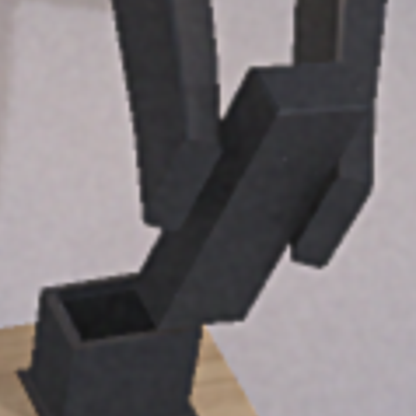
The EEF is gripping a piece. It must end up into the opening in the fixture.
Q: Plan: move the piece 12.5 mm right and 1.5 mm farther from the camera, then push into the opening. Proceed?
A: Not yet. That move goes the wrong way. Tilt the piece's top 14° left and 4° farther from the camera, pivoting on its bottom. Roll it 5° clockwise, as seen from its top. Move the piece 12.5 mm left and 1.5 mm farther from the camera. Then slide it straight in.
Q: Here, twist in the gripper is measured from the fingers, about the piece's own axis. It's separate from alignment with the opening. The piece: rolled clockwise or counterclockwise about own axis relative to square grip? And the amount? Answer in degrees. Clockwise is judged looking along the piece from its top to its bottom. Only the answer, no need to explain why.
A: 24° counterclockwise
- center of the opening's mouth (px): (121,308)
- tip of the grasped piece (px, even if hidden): (187,304)
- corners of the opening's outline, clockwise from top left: (61,295), (158,279), (181,320), (83,336)
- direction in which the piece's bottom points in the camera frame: [-0.23, 0.57, 0.79]
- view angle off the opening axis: 51°
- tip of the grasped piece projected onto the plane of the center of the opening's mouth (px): (183,322)
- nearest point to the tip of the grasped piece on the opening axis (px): (124,290)
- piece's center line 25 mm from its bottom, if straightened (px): (205,202)
